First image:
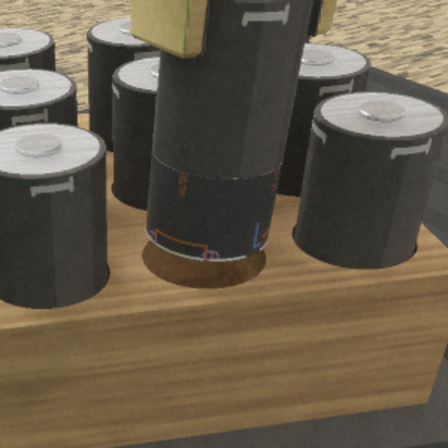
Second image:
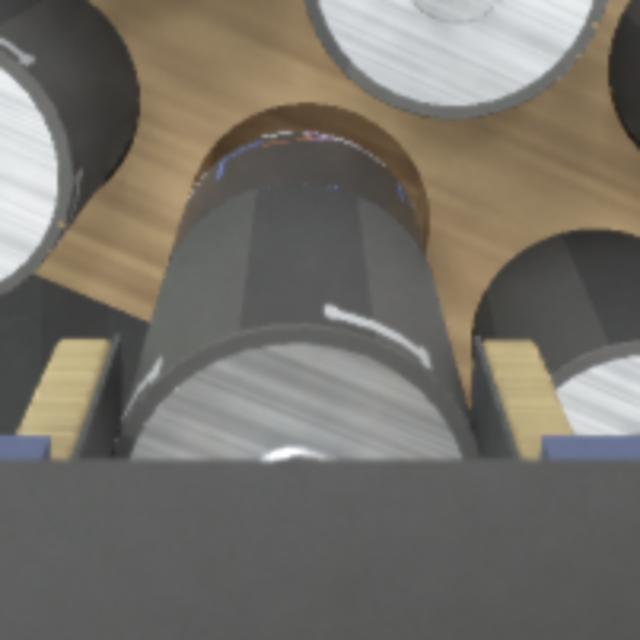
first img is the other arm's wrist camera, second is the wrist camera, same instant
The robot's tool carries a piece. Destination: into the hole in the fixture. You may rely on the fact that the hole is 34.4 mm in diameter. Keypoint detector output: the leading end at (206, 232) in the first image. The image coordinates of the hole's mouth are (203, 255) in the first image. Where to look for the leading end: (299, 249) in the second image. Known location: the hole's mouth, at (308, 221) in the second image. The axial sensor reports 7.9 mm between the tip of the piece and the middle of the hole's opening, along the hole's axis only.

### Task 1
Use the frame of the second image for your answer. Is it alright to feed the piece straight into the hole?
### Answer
No. Tilt the piece's rear end 3° left, pivoting on its leading end. Move the piece 0.6 mm right and 1.3 mm to the near side. Then slide it straight in.
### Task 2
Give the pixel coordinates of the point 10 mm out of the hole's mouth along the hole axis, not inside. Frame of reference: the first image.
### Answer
(206, 223)
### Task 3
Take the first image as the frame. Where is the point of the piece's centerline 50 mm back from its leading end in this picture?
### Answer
(232, 35)
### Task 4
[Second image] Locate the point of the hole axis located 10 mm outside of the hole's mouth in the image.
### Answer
(304, 246)
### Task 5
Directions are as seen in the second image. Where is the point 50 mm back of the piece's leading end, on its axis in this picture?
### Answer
(297, 439)
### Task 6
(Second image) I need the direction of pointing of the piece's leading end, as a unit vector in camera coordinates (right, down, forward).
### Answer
[-0.02, -0.22, 0.98]
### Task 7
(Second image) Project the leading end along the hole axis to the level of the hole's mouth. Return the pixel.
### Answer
(302, 229)
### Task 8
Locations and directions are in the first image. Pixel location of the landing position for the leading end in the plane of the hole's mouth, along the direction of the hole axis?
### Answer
(204, 258)
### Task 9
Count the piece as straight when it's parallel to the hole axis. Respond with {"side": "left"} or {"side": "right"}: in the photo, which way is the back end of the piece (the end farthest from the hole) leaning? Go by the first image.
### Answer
{"side": "right"}
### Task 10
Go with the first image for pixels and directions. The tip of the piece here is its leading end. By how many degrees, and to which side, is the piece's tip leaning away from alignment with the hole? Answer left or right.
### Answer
3 degrees, left
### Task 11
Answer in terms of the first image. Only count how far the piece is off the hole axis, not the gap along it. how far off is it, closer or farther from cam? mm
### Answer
closer, 1.4 mm
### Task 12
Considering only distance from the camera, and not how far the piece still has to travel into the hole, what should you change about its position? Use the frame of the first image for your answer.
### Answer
Move it farther from the camera
